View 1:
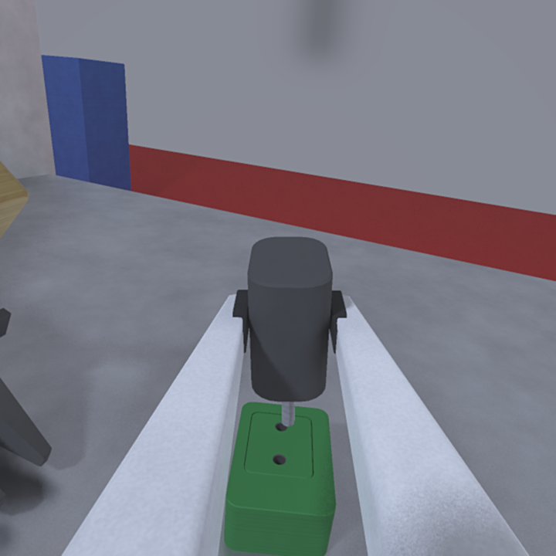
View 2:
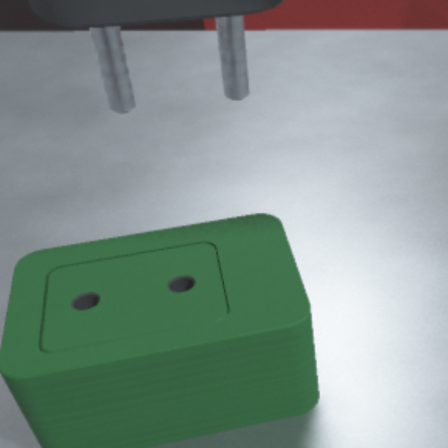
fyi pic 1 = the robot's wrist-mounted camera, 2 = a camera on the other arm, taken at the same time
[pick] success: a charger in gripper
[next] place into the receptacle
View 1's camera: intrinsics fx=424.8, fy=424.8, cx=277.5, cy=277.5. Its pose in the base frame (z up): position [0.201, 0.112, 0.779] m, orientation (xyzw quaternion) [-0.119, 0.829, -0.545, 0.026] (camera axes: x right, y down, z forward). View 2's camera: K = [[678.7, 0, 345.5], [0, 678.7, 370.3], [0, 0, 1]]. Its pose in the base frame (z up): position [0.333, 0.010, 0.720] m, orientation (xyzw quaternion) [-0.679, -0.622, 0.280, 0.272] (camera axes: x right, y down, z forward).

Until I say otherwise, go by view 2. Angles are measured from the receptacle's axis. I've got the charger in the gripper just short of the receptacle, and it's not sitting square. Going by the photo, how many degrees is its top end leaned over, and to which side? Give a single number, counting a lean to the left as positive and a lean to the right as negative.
-2°
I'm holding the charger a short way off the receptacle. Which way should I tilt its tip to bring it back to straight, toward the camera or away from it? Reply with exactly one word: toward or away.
toward
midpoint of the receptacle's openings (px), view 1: (280, 442)
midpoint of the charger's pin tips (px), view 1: (287, 403)
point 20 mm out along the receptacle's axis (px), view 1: (284, 406)
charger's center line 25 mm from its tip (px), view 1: (288, 347)
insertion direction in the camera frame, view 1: [-0.09, 0.91, 0.40]
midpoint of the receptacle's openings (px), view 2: (134, 292)
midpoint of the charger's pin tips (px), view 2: (181, 102)
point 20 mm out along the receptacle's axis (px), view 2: (105, 204)
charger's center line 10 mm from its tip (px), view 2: (171, 41)
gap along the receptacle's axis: 36.1 mm
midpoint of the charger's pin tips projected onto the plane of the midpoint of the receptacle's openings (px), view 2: (217, 276)
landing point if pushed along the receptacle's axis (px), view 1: (279, 474)
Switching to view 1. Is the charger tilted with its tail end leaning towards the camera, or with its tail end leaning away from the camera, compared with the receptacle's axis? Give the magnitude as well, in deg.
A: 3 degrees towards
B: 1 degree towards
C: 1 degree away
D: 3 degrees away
A
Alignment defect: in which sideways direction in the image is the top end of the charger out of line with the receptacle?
Left
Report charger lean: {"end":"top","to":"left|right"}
{"end":"top","to":"left"}
